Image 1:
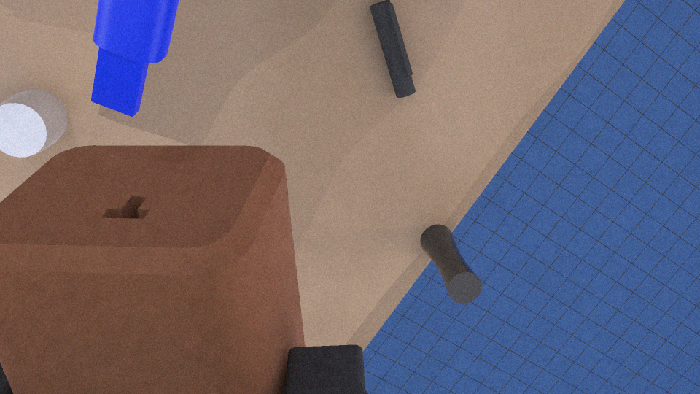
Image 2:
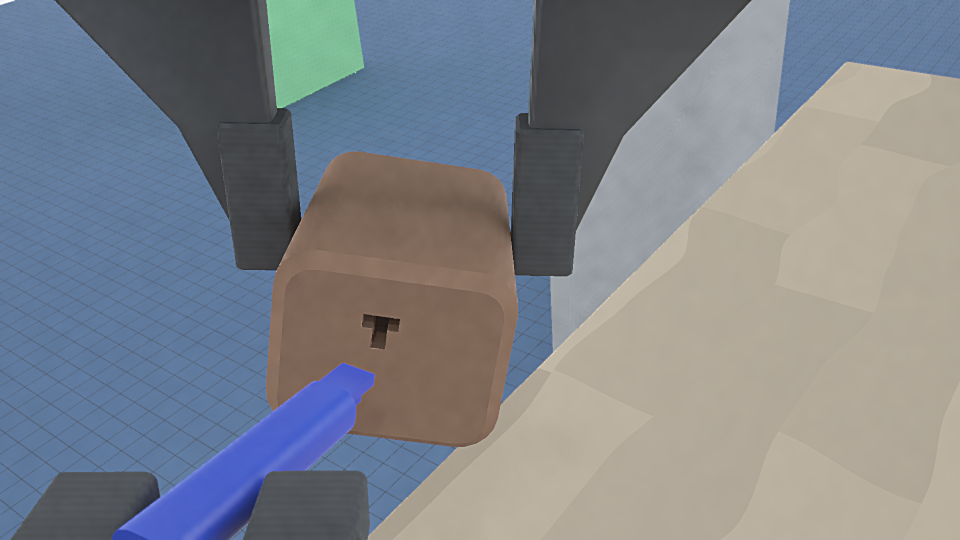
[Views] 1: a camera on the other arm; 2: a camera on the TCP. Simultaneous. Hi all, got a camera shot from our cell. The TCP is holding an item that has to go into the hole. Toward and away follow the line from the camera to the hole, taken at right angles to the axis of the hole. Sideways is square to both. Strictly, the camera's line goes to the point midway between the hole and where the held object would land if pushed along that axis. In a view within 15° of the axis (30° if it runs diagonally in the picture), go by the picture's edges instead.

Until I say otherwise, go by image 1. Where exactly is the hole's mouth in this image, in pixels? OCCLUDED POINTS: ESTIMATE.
[130, 206]
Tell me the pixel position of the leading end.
[121, 101]
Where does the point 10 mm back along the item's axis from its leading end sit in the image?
[138, 9]
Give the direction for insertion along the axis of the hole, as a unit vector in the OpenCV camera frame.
[0.05, 0.87, 0.49]
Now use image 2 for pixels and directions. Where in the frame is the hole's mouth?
[379, 333]
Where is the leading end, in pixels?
[357, 383]
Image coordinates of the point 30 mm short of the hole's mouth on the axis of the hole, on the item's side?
[351, 474]
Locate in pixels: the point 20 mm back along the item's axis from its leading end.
[257, 467]
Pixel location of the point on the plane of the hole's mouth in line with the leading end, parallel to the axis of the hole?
[368, 335]
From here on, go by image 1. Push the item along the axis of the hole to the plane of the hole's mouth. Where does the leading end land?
[145, 203]
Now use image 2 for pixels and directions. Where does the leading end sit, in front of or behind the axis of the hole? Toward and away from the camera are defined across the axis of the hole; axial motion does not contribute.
Behind
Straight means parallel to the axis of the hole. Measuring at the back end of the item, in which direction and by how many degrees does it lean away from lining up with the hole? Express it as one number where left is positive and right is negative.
+23°
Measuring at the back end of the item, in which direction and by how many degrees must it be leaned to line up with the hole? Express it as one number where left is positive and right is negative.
-23°
